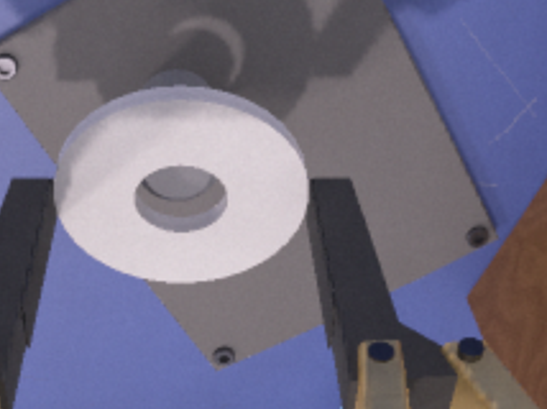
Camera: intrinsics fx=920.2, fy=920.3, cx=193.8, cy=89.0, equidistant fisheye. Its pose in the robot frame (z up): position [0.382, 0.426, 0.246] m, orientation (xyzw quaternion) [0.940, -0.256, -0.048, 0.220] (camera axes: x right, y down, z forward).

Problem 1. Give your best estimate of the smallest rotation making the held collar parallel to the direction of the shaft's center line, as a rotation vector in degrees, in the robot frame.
[-10, 7, 0]
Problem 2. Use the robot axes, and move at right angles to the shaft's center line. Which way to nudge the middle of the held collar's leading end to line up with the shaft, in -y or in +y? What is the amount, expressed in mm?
1 mm +y
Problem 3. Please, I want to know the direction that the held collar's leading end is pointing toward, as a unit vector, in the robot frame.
[0.12, 0.17, -0.98]
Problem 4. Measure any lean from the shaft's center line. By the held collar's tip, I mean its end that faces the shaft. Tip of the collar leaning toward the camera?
Yes
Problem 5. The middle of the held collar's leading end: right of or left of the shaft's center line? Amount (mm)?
1 mm right
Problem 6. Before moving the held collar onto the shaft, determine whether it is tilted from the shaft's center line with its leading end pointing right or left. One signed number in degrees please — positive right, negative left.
1
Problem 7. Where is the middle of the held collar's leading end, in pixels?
(181, 184)
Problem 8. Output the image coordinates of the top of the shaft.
(177, 169)
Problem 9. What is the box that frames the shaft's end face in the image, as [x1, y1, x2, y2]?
[143, 140, 211, 198]
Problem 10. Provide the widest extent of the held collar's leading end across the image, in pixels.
250
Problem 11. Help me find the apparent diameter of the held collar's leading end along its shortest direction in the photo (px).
181
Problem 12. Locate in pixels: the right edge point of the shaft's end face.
(211, 169)
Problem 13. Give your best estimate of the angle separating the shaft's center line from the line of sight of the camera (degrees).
31
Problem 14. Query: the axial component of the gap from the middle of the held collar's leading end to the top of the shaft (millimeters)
6
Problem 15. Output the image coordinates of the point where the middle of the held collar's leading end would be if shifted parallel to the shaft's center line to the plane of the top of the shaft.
(180, 171)
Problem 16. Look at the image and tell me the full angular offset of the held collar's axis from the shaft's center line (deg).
12
